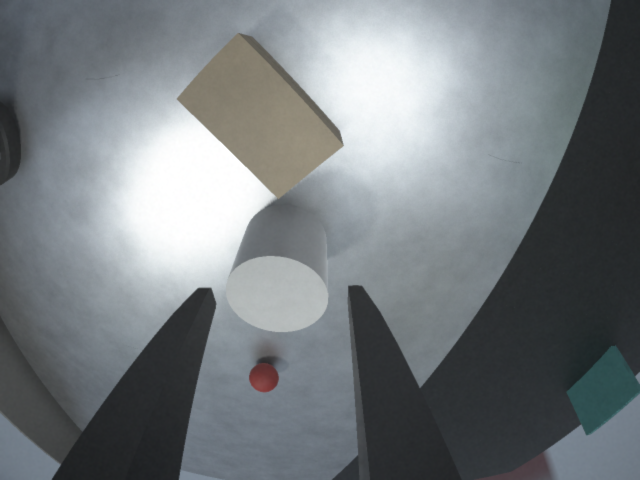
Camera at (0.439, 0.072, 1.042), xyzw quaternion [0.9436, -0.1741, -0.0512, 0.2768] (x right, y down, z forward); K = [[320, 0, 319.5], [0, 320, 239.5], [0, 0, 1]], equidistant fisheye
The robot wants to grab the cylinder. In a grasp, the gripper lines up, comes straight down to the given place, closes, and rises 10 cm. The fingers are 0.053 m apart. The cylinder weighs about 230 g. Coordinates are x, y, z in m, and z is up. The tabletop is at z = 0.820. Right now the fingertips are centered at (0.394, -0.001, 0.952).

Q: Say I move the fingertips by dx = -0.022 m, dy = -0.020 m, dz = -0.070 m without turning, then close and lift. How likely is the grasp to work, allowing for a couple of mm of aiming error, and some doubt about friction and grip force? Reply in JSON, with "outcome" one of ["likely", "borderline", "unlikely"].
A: {"outcome": "unlikely"}

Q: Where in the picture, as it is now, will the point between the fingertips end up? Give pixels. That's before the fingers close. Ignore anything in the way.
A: (271, 249)

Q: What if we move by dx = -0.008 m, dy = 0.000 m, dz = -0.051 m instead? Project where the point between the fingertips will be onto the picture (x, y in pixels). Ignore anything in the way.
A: (275, 232)

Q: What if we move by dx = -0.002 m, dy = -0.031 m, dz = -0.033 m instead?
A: (307, 295)

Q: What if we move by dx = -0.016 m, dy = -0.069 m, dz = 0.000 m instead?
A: (308, 389)

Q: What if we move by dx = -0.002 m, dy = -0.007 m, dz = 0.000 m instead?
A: (280, 308)
